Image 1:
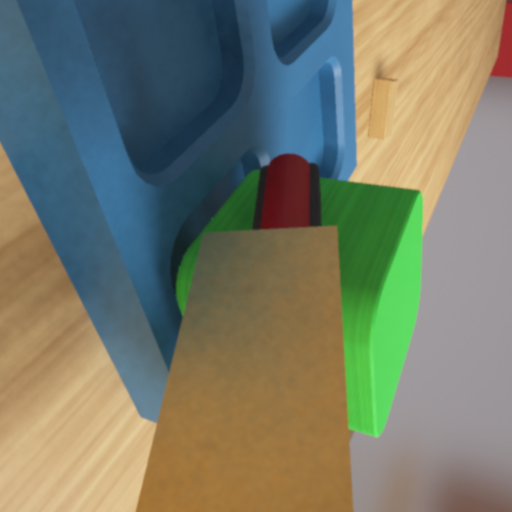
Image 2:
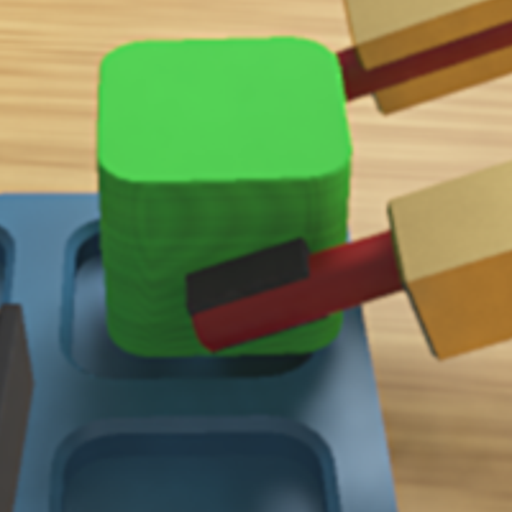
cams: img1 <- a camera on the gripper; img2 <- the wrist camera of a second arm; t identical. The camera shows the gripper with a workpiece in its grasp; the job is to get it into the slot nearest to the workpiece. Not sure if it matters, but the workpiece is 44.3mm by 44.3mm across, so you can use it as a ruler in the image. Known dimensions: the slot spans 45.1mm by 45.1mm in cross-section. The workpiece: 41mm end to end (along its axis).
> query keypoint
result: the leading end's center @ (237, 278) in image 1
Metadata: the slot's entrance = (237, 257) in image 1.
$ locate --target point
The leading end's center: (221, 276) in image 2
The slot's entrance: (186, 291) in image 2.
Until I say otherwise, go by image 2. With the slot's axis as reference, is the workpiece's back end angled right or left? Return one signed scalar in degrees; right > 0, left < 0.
-1

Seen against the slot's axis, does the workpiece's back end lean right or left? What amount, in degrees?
left, 1°

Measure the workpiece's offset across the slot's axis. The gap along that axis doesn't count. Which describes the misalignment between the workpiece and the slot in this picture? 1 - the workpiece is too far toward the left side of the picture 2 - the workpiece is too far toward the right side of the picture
2

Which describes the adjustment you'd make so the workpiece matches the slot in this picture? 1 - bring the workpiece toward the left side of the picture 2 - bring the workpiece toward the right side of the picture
1

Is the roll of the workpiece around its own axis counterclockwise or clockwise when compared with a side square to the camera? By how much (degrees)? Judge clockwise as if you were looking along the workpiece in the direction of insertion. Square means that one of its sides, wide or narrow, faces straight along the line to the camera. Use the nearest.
counterclockwise, 2°

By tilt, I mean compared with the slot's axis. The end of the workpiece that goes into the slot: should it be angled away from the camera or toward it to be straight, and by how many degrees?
Toward the camera, 2°
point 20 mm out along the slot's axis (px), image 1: (307, 274)
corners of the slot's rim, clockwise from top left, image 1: (263, 139), (282, 263), (210, 378), (167, 248)
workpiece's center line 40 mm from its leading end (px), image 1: (395, 310)
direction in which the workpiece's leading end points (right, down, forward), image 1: [-0.93, -0.15, 0.35]
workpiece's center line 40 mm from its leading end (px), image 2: (220, 110)
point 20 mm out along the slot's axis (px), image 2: (187, 211)
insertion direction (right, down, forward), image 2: [0.01, 0.80, 0.60]
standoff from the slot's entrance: 4 mm
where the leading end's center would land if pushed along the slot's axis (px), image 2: (221, 291)
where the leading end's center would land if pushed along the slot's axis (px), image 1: (224, 274)
